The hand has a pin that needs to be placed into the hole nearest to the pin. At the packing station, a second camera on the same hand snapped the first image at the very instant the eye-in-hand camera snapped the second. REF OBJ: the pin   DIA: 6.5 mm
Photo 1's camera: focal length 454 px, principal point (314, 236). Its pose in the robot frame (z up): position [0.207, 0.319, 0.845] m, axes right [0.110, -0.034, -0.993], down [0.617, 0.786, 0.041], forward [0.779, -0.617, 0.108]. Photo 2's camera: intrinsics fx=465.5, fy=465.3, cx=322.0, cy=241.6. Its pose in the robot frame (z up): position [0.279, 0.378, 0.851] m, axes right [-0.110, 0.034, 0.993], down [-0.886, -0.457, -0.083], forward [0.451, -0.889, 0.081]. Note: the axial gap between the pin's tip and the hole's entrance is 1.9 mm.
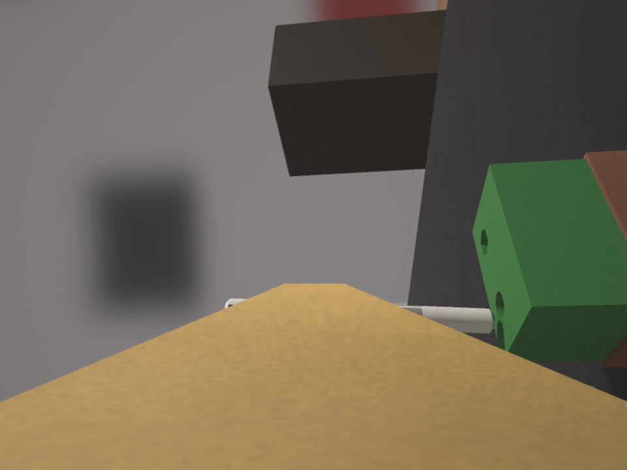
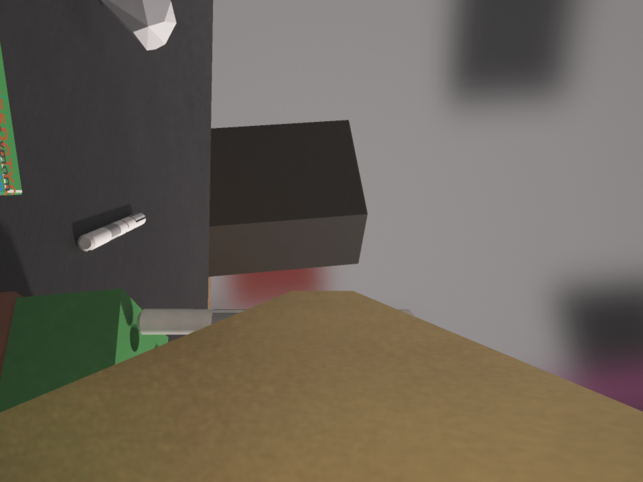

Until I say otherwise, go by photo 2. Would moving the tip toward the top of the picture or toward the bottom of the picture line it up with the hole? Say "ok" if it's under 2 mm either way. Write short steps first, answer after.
Tip at (139, 321), hole at (134, 337)
Gap along the axis ≈ 1.9 mm
Pushed straight in, it lands at (131, 322)
Its miss has a component of 15.2 px toward the top of the picture
Scale that way ≈ 3.91 px/mm
Offset = 15.2 / 3.91 = 3.9 mm
Answer: down
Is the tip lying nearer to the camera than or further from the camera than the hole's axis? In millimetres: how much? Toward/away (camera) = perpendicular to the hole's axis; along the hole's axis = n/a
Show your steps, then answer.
Photo 2: tip at (139, 321), hole at (134, 337)
Photo 1: tip at (492, 321), hole at (499, 305)
Let g be the gap along the axis, d the offset away from photo 2's camera, and s the offset downward in photo 2
s ≈ -3.9 mm
In photo 2 it looks 1.2 mm out along the axis: 0.95 g + 0.31 d = 1.2
In photo 1 it looks 4.1 mm across the axis (down is positive): -0.68 d - 0.74 s = 4.1
Solving: g = 1.8 mm, d = -1.8 mm
Answer: nearer, 1.8 mm
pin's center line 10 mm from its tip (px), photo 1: (454, 319)
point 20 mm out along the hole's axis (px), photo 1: (422, 307)
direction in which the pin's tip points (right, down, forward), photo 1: [1.00, 0.03, -0.05]
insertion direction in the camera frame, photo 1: [0.99, -0.04, -0.11]
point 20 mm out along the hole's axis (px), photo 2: (212, 329)
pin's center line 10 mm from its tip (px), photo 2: (178, 321)
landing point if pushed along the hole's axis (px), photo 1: (499, 321)
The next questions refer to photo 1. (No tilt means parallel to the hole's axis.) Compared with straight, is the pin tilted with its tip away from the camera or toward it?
It's tilted with its tip away from the camera.
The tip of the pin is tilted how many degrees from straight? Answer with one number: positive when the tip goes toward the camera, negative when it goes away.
-4°
